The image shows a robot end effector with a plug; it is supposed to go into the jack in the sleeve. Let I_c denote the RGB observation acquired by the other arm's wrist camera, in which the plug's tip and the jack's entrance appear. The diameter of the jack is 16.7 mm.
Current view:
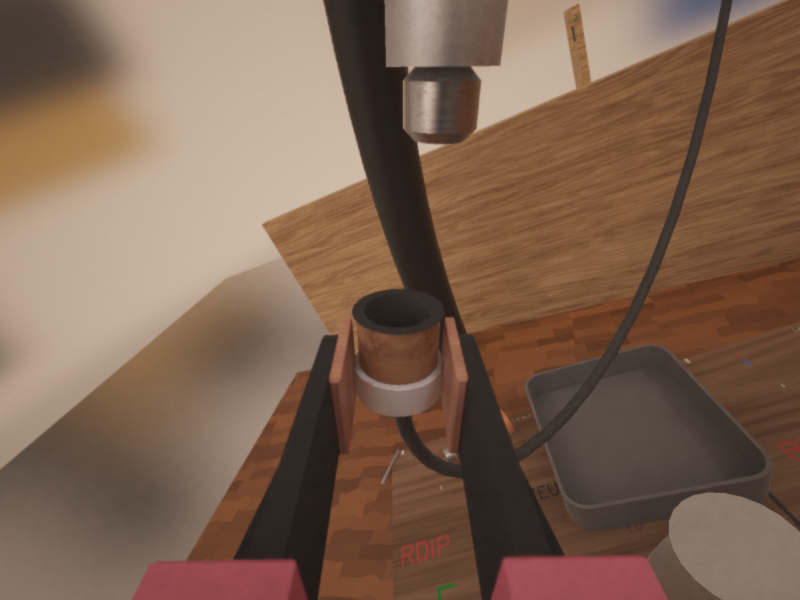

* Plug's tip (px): (439, 139)
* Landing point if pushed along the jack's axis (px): (432, 285)
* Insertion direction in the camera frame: [0.00, 0.88, 0.48]
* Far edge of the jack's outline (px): (399, 293)
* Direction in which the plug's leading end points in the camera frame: [0.00, 0.84, 0.55]
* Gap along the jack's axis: 37 mm
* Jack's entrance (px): (398, 309)
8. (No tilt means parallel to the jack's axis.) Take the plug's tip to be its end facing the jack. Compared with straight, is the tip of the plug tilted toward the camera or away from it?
The tip is tilted 4° away from the camera.
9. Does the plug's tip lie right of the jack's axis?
Yes
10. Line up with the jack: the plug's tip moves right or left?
Left
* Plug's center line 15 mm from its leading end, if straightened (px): (442, 60)
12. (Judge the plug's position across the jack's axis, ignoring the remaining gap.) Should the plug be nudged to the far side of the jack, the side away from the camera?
No
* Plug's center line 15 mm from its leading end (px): (442, 60)
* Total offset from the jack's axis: 16 mm
